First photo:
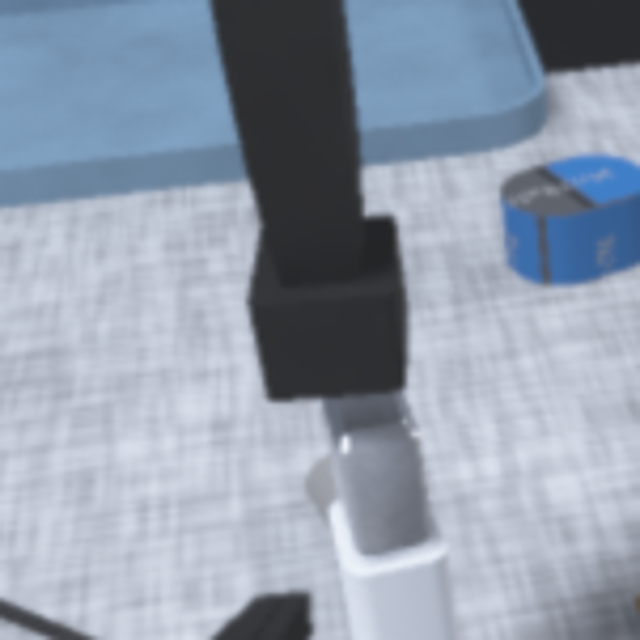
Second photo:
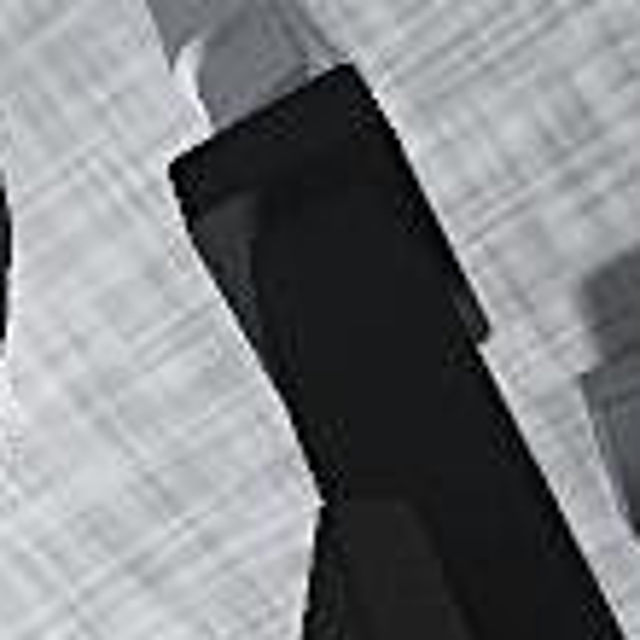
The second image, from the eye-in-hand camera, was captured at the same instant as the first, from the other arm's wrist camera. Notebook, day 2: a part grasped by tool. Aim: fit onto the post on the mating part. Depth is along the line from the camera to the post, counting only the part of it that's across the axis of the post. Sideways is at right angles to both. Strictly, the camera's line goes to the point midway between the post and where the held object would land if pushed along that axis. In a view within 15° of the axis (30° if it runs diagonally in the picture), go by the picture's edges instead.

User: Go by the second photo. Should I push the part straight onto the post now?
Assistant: Not yet. Twist the part 12 deg counterclockwise, as seen from its back end. Shift the part 3 mm right. Then push it straight on.
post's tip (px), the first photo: (366, 403)
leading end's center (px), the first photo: (340, 353)
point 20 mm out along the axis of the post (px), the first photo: (347, 283)
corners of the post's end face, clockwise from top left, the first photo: (329, 385), (387, 374), (405, 421), (345, 433)
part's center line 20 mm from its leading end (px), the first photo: (319, 228)
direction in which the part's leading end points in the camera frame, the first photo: [0.04, 0.80, 0.60]
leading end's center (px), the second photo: (311, 216)
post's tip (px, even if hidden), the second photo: (317, 166)
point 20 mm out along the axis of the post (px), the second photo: (357, 246)
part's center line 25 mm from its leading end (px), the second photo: (364, 329)
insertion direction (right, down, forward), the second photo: [-0.01, -0.56, 0.83]
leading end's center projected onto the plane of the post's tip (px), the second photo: (295, 181)
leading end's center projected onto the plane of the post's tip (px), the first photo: (349, 405)
